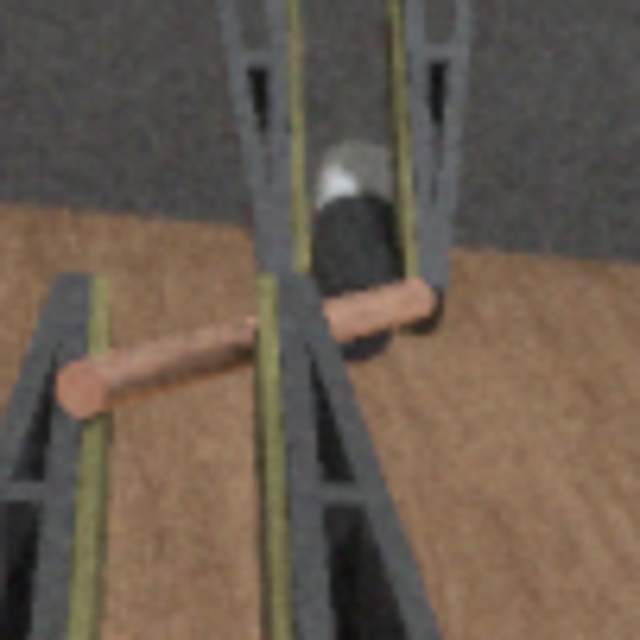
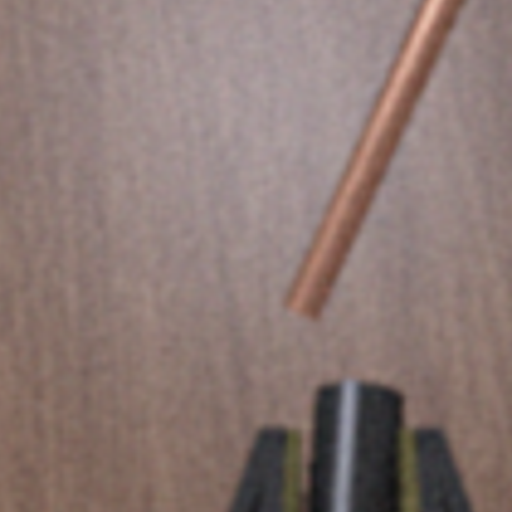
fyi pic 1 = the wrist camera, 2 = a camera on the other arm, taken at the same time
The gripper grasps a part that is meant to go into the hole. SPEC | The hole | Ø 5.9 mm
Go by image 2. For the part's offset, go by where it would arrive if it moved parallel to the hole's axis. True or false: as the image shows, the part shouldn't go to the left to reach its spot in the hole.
True
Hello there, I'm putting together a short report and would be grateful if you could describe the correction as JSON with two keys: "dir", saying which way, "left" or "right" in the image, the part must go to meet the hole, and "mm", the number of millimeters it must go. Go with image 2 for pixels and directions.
{"dir": "right", "mm": 7.1}
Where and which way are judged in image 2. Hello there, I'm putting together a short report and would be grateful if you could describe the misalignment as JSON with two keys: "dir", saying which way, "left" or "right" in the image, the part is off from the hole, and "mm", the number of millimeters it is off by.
{"dir": "left", "mm": 7.1}
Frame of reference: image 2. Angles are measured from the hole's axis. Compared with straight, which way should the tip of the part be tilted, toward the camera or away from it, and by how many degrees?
Toward the camera, 23°
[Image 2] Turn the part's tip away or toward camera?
toward
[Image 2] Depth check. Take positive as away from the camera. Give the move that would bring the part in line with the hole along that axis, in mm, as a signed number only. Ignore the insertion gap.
+6.4
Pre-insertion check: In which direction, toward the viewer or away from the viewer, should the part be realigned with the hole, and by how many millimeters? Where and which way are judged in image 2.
Away from the viewer, 6.4 mm
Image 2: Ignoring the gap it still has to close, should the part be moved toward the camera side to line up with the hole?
No
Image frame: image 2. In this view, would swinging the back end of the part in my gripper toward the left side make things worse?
No
